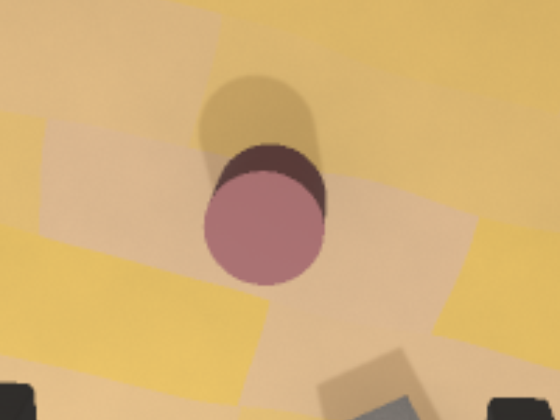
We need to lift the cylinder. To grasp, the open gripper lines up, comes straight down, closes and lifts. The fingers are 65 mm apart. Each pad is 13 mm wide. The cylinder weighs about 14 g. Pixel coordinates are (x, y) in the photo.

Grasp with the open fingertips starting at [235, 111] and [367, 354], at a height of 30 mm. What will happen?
The fingers miss it, and close on air.
